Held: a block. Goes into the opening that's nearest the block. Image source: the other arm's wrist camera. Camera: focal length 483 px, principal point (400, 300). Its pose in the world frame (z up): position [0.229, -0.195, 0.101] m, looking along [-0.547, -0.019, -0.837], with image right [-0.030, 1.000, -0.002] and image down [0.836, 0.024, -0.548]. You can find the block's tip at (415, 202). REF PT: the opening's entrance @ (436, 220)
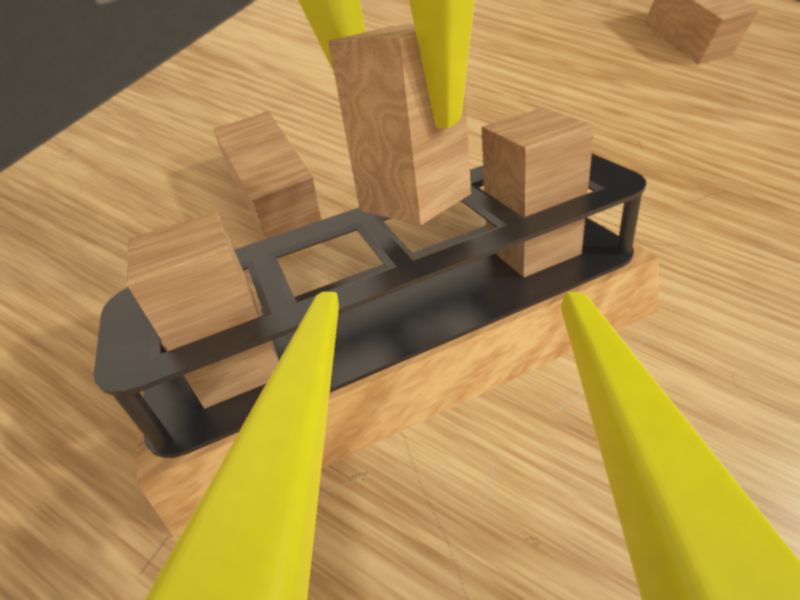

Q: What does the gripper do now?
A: Swing the block's rear end 5 degrees closer to the camera, pivoting on its tip. Turn it 26 degrees clockwise, as seen from its rear end. Move the block 5.9 mm right and 2.4 mm farther from the camera. Then push it straight in.
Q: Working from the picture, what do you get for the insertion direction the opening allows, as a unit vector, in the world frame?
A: [0.30, 0.15, -0.94]
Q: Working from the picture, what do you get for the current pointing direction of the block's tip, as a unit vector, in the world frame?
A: [0.39, 0.14, -0.91]
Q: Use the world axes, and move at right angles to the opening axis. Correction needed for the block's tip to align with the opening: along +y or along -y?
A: +y
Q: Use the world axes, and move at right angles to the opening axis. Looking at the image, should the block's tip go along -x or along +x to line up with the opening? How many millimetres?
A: -x, 2.8 mm
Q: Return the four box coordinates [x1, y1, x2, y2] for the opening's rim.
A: [381, 192, 497, 255]
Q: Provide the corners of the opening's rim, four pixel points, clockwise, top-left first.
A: (381, 217), (454, 192), (497, 224), (416, 255)
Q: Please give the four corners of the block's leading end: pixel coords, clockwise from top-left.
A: (359, 211), (410, 183), (470, 194), (421, 226)
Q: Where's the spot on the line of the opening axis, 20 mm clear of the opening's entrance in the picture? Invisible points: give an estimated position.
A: (430, 160)
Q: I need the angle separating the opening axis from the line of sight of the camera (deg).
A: 60 degrees
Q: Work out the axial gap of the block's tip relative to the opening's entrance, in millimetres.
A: 8.5 mm
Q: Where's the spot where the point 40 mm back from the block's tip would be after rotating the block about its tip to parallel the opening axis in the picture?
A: (394, 59)
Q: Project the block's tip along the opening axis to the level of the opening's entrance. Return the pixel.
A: (418, 227)
